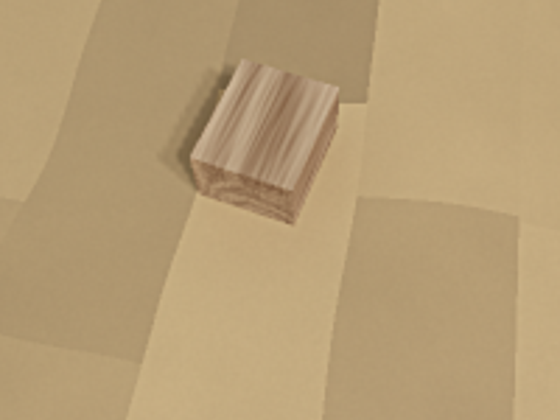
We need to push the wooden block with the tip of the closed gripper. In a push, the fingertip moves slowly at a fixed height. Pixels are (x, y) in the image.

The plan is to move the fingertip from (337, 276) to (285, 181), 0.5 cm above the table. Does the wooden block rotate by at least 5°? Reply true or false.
true
